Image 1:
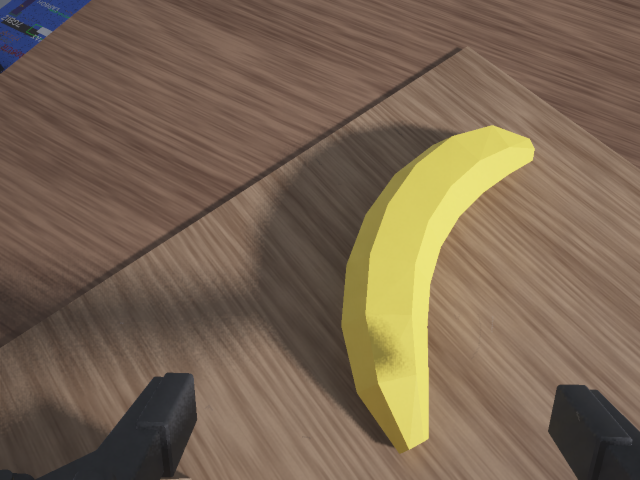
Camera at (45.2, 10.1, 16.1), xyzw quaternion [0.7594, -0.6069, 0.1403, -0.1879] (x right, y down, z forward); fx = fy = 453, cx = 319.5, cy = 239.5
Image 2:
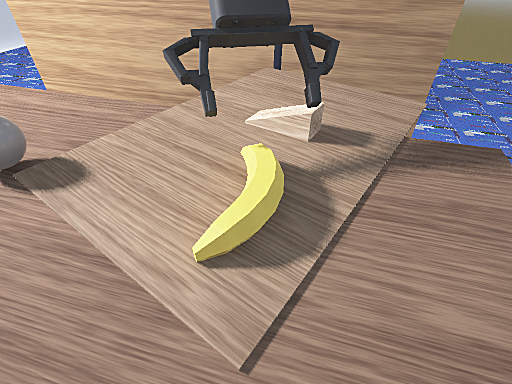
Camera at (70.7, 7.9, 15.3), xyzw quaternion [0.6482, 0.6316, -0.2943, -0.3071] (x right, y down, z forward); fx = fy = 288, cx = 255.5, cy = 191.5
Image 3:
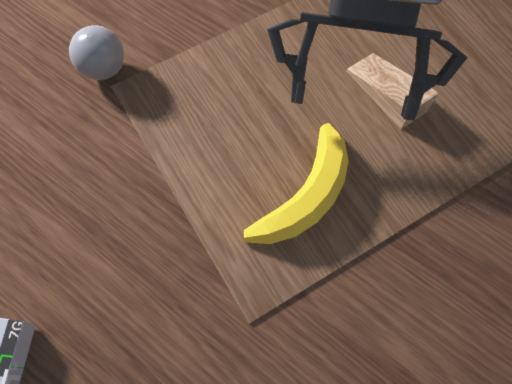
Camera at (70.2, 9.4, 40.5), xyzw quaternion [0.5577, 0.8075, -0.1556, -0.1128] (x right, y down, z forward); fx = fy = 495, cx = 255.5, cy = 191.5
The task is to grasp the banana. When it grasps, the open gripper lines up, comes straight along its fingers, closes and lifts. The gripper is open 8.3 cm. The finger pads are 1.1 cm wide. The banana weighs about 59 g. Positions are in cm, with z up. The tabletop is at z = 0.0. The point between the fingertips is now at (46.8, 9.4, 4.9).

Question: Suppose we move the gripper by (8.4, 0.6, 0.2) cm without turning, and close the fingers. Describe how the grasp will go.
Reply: The fingers miss it, and close on air.
